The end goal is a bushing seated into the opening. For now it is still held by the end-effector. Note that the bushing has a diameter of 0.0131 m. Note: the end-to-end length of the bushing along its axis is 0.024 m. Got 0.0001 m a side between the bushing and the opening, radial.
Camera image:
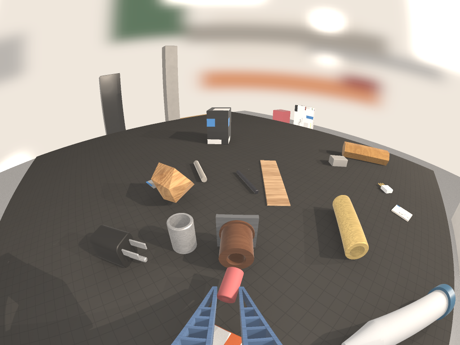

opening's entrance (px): x=236, y=259
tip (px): x=235, y=271
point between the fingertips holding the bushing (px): x=228, y=290
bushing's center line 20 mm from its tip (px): x=227, y=294
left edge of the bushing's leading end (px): x=226, y=269
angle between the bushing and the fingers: 35.6°
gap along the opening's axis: 11 mm
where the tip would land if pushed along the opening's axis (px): x=235, y=260
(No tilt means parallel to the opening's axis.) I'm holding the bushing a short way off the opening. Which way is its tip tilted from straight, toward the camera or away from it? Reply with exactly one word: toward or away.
toward
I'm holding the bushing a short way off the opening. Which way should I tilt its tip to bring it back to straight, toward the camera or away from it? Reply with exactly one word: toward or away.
away
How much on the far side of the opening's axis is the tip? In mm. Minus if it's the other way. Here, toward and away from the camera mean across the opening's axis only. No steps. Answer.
+1
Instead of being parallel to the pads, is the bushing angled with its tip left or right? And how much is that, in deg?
right, 16.5°
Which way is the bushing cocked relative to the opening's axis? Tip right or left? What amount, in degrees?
right, 14.1°
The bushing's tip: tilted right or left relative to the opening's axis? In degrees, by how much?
right, 14.1°
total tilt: 15.2°
